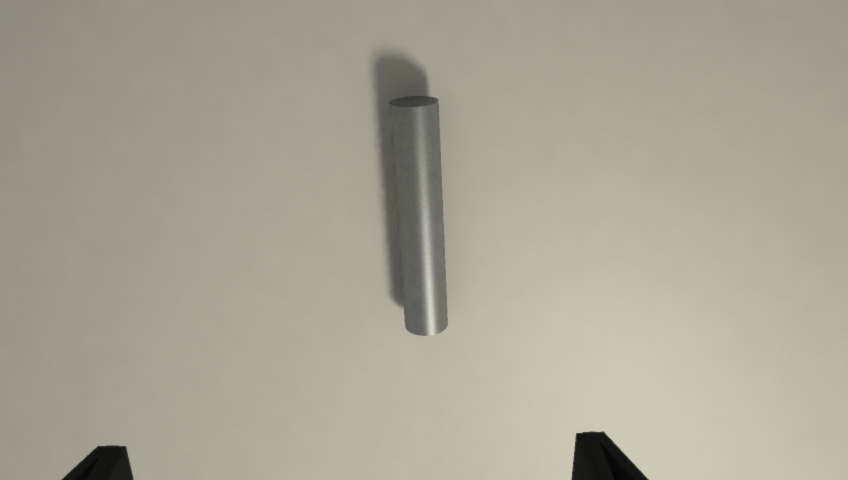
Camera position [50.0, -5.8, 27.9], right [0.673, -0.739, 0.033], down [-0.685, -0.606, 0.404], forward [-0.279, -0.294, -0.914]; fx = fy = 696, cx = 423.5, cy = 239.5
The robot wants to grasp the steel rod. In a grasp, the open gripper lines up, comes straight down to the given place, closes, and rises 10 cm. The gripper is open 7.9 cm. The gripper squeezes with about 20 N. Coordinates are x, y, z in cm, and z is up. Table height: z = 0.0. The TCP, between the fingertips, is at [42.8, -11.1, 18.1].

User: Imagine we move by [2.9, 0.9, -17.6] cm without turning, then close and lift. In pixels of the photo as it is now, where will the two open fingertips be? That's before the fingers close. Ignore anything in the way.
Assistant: [309, 101] and [508, 98]

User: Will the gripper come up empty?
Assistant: No.
